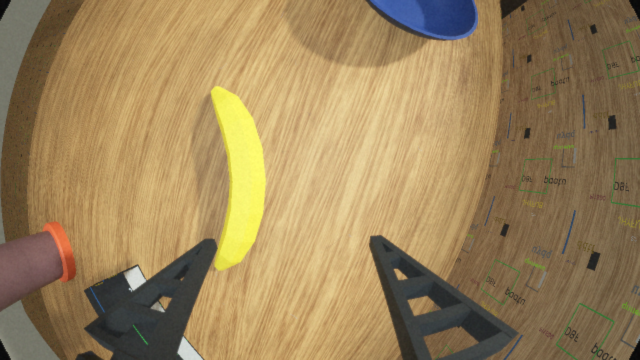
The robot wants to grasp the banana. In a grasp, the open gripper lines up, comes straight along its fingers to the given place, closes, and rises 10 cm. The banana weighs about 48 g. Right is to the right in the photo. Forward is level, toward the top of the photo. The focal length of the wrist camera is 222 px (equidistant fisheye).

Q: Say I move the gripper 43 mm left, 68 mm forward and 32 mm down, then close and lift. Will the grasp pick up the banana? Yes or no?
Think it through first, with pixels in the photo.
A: Open fingertips: (176, 110) and (276, 97)
Their height above the table: 43 mm
Way in: clear.
Between the pads: nothing. They close 25 mm short of it.
Answer: No

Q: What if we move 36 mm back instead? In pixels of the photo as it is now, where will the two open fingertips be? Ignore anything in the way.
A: (227, 312) and (363, 311)

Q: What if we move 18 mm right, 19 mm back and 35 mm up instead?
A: (236, 338) and (441, 322)
